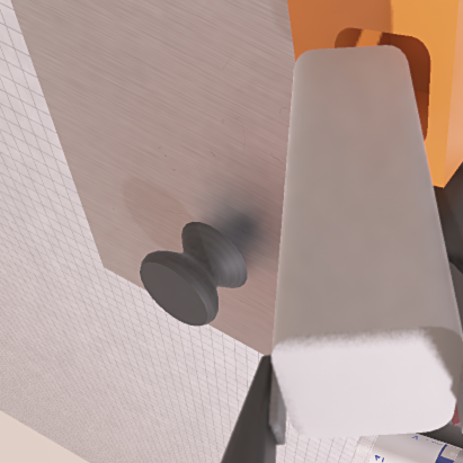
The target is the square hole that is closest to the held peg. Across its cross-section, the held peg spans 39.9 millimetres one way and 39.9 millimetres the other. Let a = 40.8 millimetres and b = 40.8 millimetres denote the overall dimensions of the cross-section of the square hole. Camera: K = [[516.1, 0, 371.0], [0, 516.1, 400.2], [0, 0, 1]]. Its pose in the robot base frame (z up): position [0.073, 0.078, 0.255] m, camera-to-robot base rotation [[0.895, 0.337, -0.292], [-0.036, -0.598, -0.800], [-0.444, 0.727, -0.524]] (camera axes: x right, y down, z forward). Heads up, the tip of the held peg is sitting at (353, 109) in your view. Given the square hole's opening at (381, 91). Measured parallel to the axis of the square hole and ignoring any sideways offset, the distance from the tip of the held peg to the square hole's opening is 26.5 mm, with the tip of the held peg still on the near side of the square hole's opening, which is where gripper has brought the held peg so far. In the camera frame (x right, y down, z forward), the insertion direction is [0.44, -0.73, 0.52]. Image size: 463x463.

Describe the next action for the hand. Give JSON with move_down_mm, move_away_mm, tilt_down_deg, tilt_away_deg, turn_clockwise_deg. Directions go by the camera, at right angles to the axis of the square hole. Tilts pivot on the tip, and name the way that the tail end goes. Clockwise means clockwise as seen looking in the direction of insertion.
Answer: {"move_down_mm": 2.3, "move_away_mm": 3.9, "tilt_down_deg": -21, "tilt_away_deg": 21, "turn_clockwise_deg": -1}
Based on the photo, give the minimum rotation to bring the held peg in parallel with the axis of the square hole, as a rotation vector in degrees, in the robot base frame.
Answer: [-2, -29, 0]
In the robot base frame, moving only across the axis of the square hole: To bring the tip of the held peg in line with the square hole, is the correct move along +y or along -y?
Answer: -y
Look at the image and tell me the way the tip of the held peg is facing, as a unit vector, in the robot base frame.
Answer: [-0.49, 0.04, -0.87]
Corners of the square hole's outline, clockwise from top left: (332, 24), (432, 39), (426, 151), (341, 133)
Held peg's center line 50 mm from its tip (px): (358, 189)
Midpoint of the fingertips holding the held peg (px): (368, 358)
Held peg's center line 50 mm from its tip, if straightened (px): (280, 177)
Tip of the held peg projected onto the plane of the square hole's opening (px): (384, 79)
